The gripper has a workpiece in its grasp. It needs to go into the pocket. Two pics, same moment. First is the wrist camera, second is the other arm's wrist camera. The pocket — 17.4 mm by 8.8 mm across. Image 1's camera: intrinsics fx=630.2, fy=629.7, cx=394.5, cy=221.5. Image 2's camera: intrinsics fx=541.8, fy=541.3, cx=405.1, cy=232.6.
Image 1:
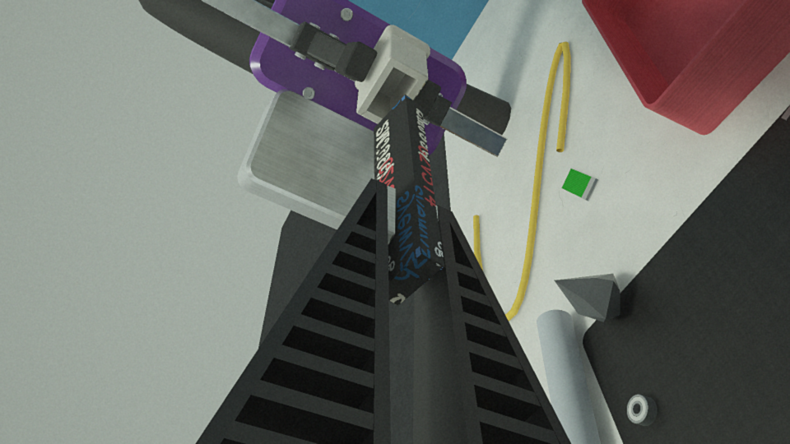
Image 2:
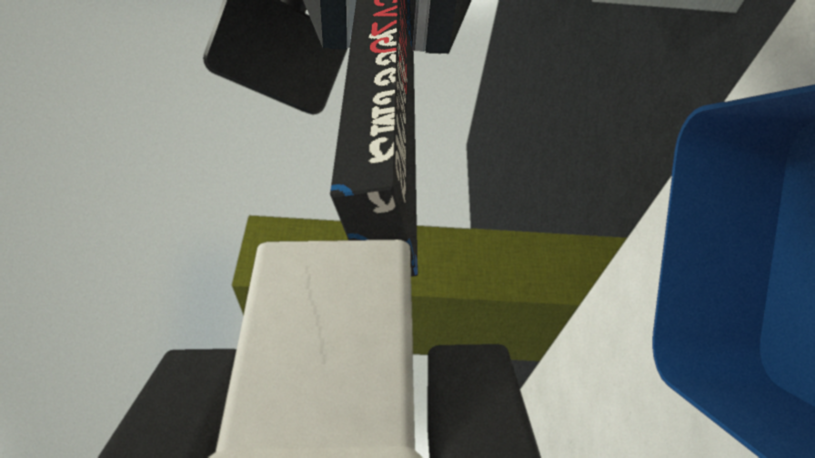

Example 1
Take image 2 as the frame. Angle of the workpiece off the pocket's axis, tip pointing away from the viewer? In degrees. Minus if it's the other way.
-2
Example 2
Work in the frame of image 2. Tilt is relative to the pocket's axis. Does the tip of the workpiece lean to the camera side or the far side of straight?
It leans to the camera side, by 2°.
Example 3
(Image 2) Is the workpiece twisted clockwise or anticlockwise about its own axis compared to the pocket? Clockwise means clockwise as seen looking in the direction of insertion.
Clockwise
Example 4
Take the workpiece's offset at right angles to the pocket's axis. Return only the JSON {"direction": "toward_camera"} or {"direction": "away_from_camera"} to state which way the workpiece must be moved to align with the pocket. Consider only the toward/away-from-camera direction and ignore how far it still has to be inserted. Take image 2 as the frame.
{"direction": "away_from_camera"}
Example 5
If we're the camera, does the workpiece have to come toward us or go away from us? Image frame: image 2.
away from us
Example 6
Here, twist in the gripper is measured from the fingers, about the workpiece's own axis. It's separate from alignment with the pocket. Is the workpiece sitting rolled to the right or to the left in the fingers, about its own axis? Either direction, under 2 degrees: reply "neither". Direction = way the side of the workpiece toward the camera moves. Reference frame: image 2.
Left
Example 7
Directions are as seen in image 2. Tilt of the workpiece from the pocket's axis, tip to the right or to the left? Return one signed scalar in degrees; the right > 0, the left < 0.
-1
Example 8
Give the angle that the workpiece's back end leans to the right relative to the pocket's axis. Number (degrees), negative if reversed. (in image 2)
1
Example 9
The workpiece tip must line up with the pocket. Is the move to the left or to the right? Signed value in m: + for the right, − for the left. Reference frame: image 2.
-0.0033
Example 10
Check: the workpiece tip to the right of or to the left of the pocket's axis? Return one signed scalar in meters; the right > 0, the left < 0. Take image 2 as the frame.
0.0033
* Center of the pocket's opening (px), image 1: (391, 95)
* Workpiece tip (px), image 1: (397, 117)
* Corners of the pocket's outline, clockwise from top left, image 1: (393, 66), (417, 80), (389, 122), (366, 110)
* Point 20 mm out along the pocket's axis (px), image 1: (391, 127)
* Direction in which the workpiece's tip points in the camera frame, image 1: [-0.03, -0.60, 0.80]
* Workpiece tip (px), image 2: (377, 240)
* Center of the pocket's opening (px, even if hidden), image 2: (344, 305)
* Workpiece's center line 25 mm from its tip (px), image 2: (383, 109)
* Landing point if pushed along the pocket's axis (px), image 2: (376, 291)
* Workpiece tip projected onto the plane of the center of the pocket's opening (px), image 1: (397, 106)
